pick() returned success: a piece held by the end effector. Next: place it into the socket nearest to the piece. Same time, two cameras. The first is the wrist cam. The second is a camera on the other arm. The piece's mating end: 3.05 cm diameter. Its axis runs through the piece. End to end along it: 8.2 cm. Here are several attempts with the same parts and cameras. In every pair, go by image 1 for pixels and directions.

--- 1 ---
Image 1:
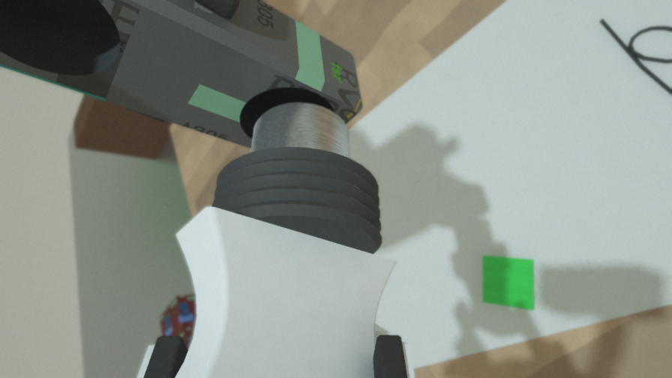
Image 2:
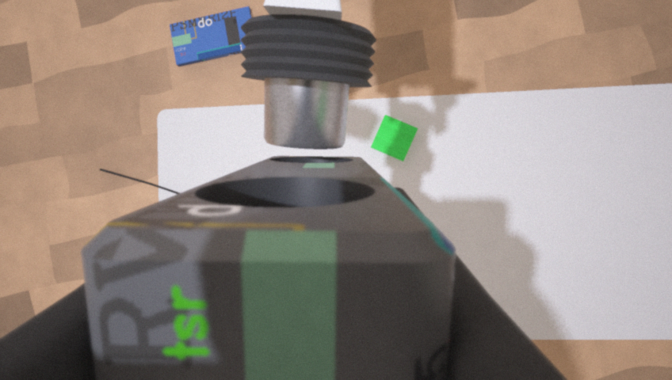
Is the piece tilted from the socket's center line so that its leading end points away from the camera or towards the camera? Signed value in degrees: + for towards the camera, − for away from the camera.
0
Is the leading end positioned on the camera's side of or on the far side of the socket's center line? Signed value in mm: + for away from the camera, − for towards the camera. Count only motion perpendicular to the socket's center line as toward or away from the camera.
-0.5
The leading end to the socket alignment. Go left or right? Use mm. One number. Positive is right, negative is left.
-4.2
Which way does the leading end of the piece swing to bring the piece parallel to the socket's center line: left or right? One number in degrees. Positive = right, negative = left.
-6

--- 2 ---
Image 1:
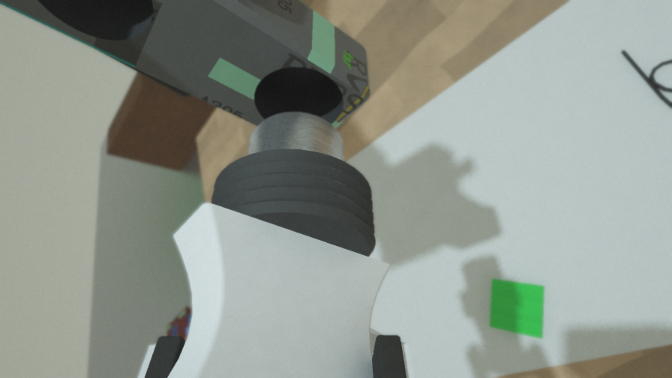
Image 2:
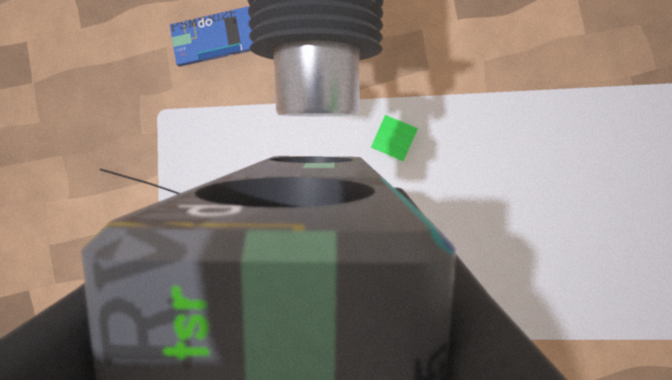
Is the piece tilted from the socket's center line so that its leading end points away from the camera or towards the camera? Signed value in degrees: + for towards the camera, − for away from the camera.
-1
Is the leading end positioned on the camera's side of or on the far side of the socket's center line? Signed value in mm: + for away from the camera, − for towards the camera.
+2.6
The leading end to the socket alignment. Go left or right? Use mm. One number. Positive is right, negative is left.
-0.2
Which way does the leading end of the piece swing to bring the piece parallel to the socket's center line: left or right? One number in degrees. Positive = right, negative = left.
0

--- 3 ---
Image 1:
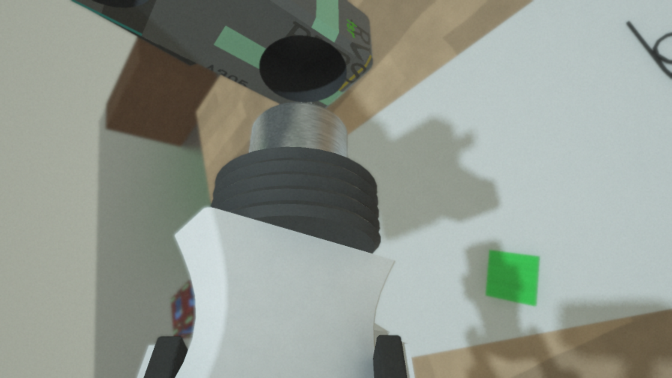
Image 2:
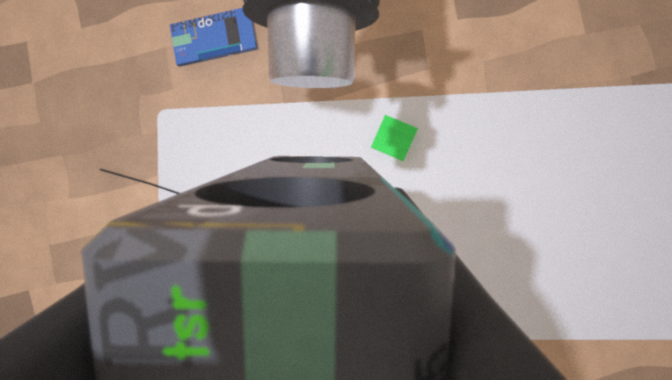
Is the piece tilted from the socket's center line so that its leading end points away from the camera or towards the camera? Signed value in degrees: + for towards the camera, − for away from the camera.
0
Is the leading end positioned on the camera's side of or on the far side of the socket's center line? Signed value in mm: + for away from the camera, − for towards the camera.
0.0
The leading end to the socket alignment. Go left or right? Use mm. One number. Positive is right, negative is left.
0.0
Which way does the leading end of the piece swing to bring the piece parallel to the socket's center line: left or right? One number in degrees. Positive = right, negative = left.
0
